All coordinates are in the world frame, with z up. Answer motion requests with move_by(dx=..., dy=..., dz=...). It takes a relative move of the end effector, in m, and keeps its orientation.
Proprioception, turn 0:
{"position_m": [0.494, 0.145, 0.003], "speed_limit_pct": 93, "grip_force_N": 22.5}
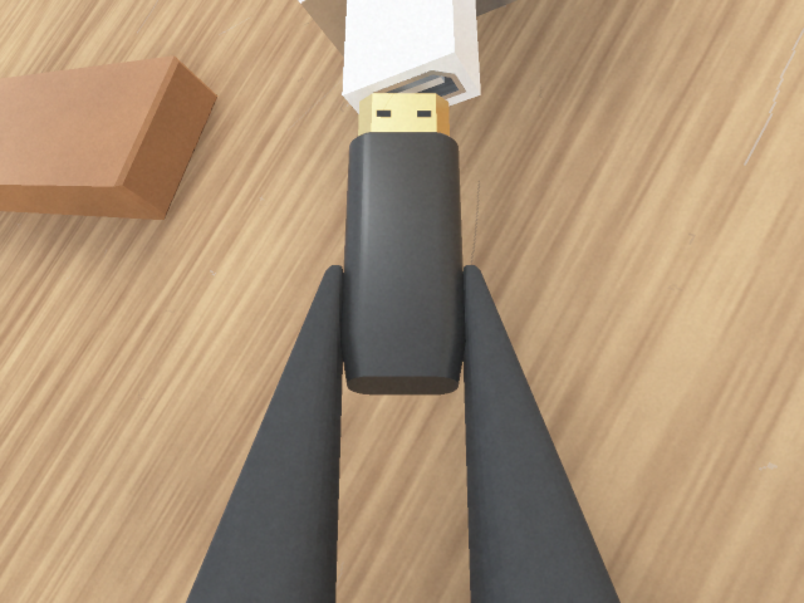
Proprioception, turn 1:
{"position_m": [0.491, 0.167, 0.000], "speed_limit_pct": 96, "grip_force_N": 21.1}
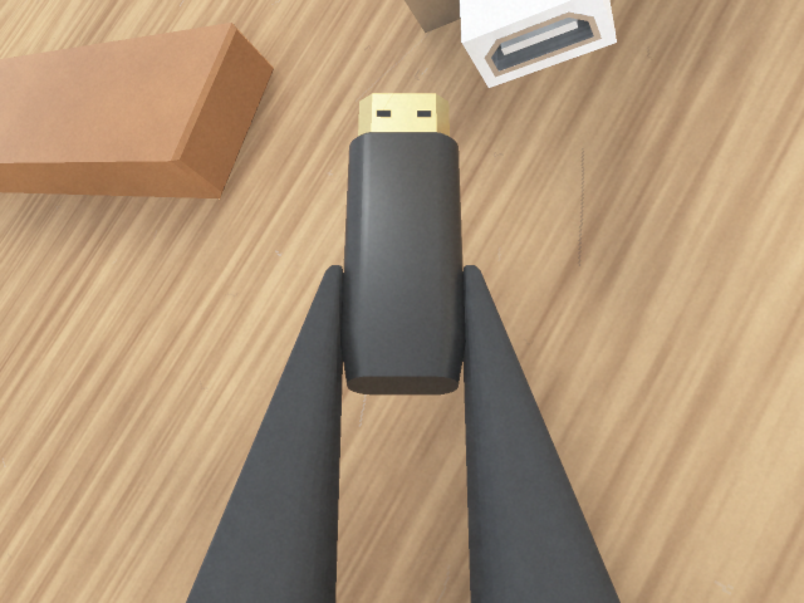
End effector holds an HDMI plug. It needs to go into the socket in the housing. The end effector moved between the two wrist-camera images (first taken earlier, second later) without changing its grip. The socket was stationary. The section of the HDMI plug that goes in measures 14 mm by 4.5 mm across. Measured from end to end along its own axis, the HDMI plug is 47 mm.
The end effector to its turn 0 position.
move_by(dx=0.003, dy=-0.022, dz=0.003)
